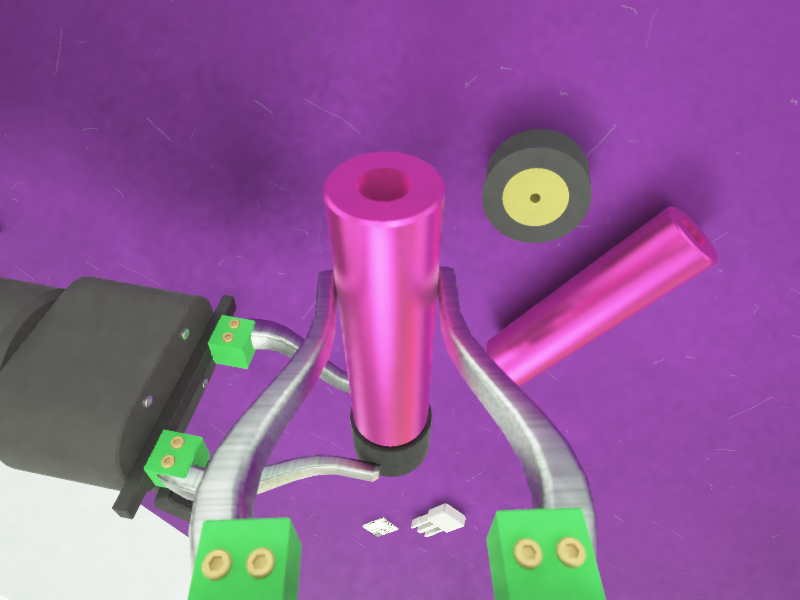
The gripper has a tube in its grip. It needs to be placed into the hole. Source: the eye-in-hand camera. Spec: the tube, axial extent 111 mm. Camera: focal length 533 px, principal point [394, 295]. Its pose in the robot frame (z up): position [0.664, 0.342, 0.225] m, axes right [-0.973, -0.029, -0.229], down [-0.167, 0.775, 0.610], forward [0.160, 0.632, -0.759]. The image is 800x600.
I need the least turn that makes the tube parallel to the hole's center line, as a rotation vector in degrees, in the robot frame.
[0, 0, 0]
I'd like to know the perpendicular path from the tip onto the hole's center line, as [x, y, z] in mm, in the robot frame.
[0.4, -0.3, -2.0]
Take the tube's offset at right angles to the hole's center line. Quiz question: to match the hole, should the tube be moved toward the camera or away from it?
Away from it
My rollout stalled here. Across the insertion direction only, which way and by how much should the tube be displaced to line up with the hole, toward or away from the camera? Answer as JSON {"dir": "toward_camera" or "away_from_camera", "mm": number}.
{"dir": "away_from_camera", "mm": 2.1}
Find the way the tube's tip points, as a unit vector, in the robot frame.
[0.00, 0.99, -0.17]
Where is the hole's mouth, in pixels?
[390, 413]
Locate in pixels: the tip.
[390, 411]
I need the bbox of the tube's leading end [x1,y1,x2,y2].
[353, 379, 427, 446]
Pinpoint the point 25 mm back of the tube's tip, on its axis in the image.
[389, 377]
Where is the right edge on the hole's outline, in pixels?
[428, 412]
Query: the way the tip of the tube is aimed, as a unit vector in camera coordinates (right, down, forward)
[0.01, 0.66, 0.75]
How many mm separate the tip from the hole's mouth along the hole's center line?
5.6 mm
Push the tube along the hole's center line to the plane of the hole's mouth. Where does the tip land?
[390, 418]
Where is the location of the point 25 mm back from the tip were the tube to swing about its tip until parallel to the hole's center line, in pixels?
[389, 377]
